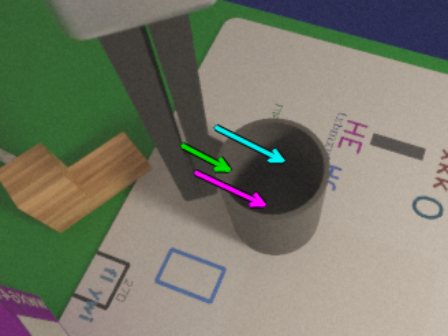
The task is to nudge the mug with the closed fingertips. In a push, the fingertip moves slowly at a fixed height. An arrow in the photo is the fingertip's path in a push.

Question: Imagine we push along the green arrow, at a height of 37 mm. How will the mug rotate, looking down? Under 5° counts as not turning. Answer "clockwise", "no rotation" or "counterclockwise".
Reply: no rotation
